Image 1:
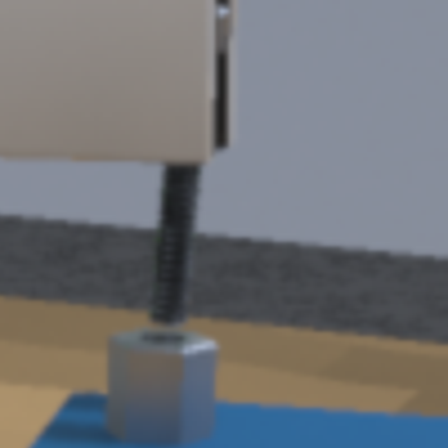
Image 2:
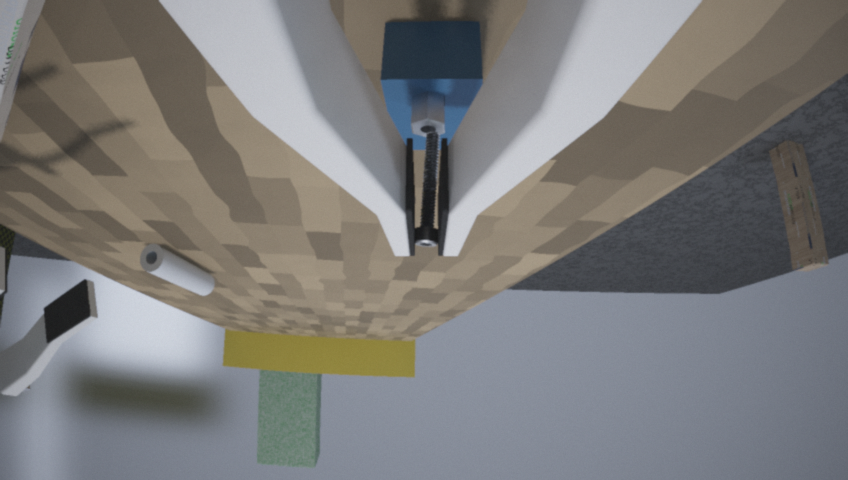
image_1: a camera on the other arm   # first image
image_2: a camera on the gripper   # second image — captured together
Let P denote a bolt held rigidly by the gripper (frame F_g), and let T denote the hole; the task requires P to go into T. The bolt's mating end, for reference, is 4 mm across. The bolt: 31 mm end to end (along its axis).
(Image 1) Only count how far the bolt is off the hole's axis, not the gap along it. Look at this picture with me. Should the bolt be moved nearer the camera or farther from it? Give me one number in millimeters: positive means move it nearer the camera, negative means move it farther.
+1.4 mm
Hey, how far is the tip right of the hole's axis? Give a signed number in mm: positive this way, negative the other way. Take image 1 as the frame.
0.4
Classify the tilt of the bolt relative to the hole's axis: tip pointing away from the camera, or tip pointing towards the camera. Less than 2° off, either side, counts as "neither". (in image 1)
Away
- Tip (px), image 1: [167, 321]
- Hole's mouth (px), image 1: [162, 338]
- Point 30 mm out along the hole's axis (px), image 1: [174, 29]
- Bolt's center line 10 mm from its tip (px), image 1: [177, 221]
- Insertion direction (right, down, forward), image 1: [-0.03, 0.99, 0.12]
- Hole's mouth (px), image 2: [428, 129]
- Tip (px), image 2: [433, 134]
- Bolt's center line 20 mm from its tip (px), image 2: [428, 202]
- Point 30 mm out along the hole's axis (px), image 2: [426, 232]
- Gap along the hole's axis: 1.4 mm
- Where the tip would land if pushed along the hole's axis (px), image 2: [433, 129]
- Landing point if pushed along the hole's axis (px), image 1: [167, 335]
